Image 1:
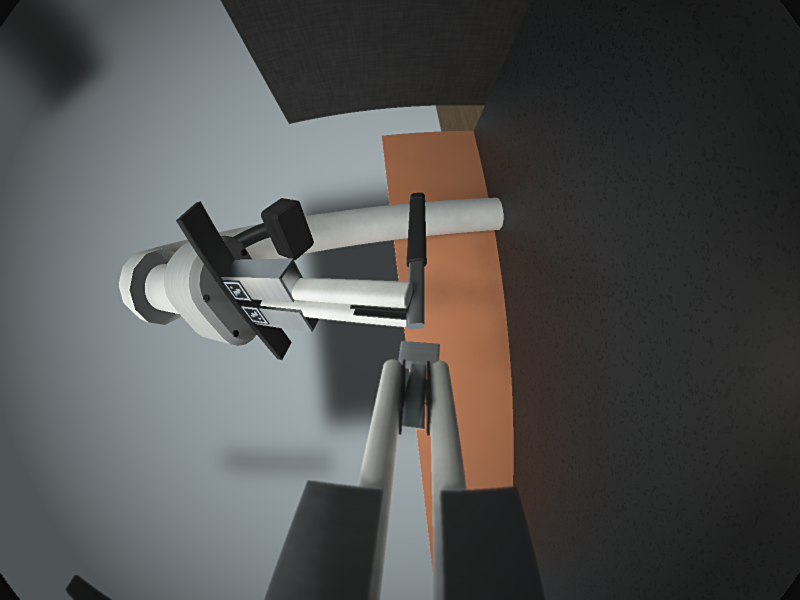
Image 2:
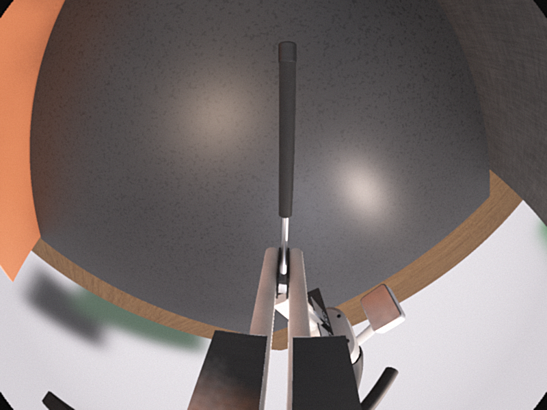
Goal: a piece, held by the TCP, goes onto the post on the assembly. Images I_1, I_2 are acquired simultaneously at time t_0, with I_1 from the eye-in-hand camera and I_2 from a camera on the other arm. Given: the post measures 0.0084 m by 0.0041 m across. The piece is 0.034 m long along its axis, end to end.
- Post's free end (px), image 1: (415, 326)
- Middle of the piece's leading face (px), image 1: (421, 346)
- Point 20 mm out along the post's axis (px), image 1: (414, 364)
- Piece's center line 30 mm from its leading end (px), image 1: (412, 417)
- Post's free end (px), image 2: (283, 269)
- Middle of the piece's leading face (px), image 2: (280, 276)
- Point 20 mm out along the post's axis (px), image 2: (282, 287)
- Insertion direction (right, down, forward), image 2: [0.00, -0.87, -0.50]
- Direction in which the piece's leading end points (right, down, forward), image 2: [0.25, -0.89, -0.38]
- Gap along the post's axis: 10 mm
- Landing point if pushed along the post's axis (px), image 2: (281, 266)
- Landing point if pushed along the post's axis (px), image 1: (421, 327)
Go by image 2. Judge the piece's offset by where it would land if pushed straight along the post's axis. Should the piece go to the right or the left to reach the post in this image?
The right
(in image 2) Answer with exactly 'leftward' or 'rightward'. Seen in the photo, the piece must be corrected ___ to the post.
rightward
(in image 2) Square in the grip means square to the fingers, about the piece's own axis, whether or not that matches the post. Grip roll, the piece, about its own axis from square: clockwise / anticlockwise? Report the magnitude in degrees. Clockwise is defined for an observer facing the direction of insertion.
Anticlockwise, 5 degrees
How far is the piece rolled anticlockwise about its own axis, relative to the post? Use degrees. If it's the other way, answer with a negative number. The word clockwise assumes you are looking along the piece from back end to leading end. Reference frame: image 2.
-5
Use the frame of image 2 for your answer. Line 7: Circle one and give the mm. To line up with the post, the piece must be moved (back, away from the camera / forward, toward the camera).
Forward, toward the camera, 3 mm
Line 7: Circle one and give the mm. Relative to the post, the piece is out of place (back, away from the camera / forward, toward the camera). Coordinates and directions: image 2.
Back, away from the camera, 3 mm
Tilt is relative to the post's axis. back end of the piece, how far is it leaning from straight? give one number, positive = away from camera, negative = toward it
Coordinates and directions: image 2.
-8°
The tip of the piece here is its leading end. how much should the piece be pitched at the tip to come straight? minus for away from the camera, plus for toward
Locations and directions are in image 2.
+8°
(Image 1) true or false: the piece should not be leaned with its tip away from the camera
false
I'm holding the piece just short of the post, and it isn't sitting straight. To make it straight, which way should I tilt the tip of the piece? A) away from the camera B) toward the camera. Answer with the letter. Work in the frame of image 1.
A
